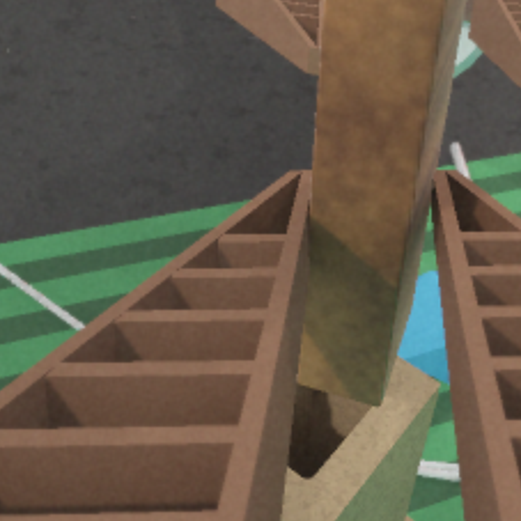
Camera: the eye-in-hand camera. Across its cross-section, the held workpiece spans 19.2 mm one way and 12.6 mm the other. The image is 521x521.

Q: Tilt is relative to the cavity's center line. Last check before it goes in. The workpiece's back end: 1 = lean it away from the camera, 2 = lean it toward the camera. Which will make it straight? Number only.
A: 1
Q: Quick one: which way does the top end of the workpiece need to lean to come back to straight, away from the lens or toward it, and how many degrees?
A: Away from the lens, 3.0°
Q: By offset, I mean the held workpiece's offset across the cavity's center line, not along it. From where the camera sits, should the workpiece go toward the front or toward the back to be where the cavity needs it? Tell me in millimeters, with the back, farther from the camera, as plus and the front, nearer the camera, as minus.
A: -3.7 mm
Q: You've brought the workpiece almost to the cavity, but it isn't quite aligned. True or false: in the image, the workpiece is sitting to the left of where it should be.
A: False
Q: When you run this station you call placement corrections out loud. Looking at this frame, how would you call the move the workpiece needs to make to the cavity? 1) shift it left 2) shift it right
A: 1
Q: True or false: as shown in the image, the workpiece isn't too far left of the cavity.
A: True
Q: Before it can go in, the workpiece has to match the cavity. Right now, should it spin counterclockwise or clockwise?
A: clockwise
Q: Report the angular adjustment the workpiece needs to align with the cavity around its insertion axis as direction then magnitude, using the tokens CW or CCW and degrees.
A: CW 19.1
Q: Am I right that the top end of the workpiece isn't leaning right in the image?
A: Yes
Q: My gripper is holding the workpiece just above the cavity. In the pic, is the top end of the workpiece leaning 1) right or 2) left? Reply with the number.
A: 2
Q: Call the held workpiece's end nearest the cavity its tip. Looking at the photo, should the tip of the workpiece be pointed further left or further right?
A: It should be pointed further left.
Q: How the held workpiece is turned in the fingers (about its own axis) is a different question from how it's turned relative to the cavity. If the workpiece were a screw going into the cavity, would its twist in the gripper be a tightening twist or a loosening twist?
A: It would be a tightening twist of 16.2 degrees.
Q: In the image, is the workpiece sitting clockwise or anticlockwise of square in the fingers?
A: clockwise
